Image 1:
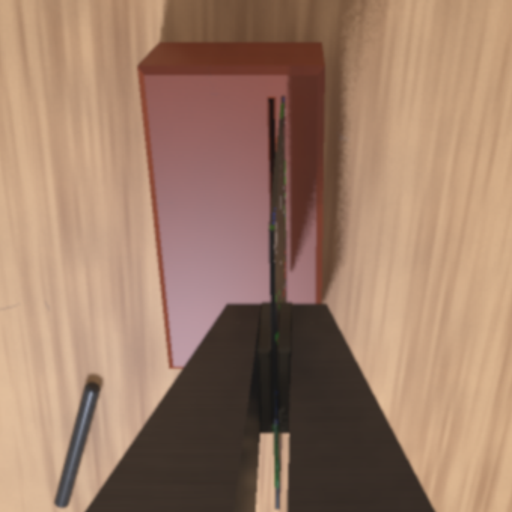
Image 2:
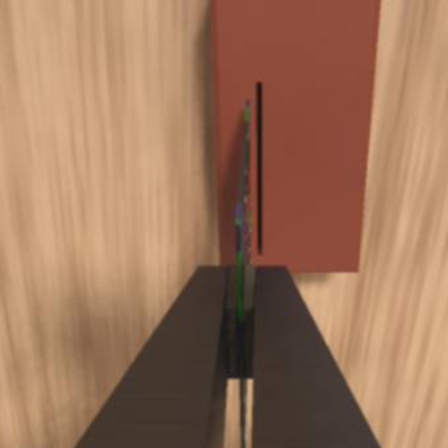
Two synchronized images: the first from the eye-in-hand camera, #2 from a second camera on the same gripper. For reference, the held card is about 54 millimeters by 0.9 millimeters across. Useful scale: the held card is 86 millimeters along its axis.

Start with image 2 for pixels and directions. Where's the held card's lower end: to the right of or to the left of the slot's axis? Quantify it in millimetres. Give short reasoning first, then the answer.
Tip at (249, 191), slot at (259, 175)
Gap along the axis ≈ 7.1 mm
Pushed straight in, it lands at (249, 183)
Its miss has a component of 9.7 px to the left
Scale that way ≈ 3.26 px/mm
Offset = 9.7 / 3.26 = 3.0 mm
Answer: left, 3.0 mm

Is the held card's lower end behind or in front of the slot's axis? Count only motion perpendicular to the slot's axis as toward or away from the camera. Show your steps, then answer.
Image 2: tip at (249, 191), slot at (259, 175)
Image 1: tip at (284, 203), slot at (273, 203)
Let g be the gap along the axis, d the offset away from image 2's camera, and s the offset to the right in image 2
s ≈ -3.0 mm
In image 2 it looks 4.8 mm out along the axis: 0.33 g + 0.94 d + 0.02 s = 4.8
In image 1 it looks -0.3 mm out along the axis: 0.34 g - 0.94 d + 0.06 s = -0.3
Solving: g = 7.1 mm, d = 2.7 mm
Answer: behind

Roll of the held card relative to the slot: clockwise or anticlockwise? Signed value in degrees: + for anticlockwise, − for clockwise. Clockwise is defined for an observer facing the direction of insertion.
0
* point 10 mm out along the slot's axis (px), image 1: (272, 216)
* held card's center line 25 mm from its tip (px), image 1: (282, 240)
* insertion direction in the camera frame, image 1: [0.00, -0.52, 0.85]
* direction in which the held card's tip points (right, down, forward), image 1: [0.00, -0.52, 0.85]
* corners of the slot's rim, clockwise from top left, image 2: (256, 85), (262, 85), (262, 254), (257, 254)
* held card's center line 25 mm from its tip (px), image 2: (247, 225)
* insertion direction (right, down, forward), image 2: [0.00, -0.52, 0.85]
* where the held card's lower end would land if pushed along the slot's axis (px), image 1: (284, 194)
